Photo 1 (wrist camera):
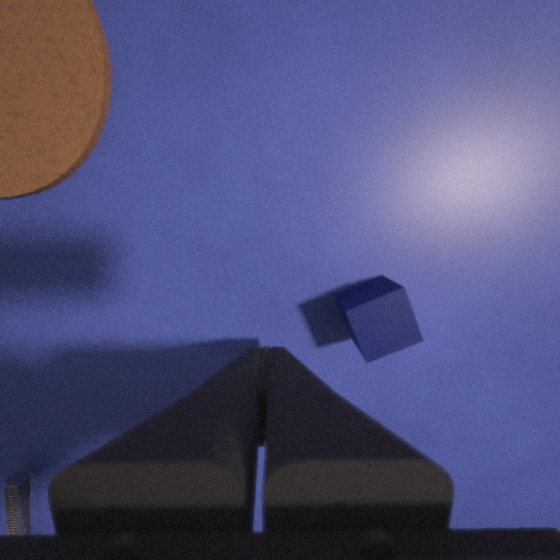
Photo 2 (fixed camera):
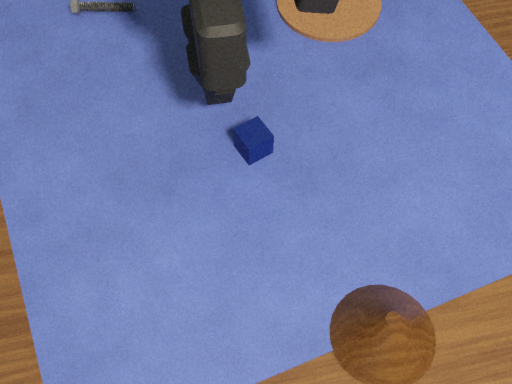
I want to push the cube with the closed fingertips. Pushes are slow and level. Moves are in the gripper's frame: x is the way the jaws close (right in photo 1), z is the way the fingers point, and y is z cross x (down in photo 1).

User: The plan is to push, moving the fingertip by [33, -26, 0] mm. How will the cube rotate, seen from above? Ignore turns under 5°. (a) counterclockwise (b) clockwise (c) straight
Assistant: b

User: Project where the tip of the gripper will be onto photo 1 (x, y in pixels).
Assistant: [362, 300]

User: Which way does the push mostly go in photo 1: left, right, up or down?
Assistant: right

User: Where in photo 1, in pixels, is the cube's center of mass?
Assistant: [374, 316]

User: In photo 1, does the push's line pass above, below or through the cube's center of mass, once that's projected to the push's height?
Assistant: Above it
